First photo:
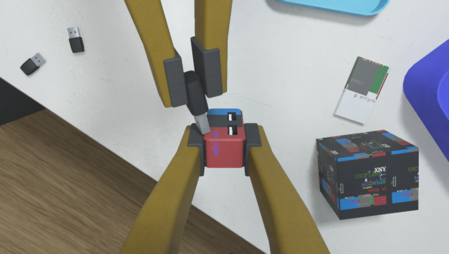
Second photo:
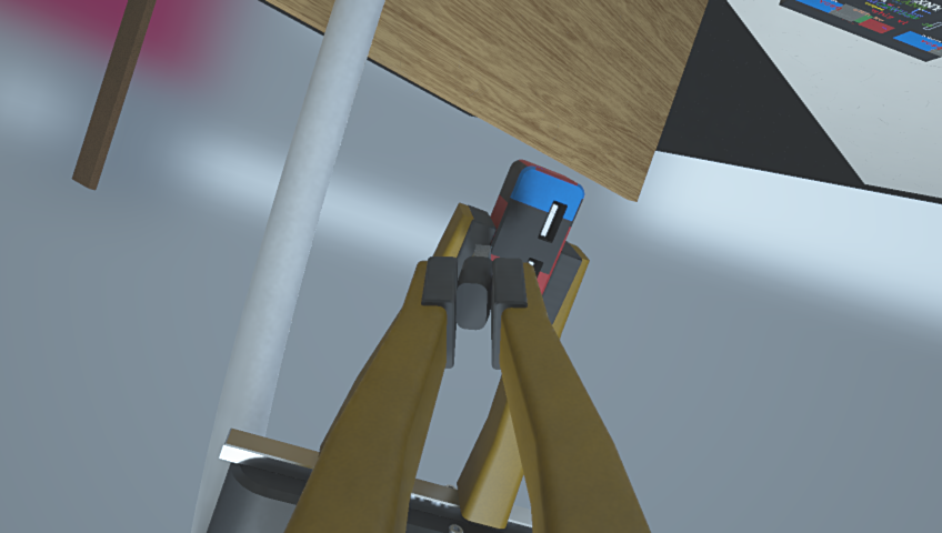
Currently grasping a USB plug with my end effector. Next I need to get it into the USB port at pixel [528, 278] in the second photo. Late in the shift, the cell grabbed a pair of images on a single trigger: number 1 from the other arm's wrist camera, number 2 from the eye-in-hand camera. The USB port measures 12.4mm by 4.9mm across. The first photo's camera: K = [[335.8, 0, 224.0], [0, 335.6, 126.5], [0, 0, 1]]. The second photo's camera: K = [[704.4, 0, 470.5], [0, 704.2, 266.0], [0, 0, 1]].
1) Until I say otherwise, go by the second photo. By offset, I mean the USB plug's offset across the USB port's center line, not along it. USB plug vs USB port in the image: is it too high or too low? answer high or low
high
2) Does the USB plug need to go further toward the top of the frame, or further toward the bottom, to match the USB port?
Further toward the bottom
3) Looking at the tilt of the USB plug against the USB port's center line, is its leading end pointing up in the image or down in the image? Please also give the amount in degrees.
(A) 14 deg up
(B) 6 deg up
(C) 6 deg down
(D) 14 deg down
B
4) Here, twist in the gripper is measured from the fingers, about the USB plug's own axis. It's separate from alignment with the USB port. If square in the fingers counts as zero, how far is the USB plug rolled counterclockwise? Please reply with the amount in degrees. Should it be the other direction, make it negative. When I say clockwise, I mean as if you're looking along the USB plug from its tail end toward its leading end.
-1
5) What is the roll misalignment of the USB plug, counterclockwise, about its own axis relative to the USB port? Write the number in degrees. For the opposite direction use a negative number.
20
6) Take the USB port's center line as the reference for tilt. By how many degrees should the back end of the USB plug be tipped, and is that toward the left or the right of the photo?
14°, toward the right.
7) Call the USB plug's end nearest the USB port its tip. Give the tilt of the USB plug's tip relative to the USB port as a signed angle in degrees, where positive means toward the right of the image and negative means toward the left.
+14°
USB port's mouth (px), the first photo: (232, 129)
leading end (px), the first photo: (203, 127)
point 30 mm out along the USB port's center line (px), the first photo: (233, 72)
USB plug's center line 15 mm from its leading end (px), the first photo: (196, 103)
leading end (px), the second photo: (483, 264)
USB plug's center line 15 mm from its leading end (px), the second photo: (477, 284)
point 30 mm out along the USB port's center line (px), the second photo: (553, 311)
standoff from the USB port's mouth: 1.3 mm
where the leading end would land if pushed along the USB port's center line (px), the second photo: (482, 262)
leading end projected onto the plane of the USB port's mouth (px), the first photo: (203, 129)
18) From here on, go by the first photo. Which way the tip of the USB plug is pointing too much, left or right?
It points too much to the right.
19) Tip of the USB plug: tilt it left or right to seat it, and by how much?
Left by 11°
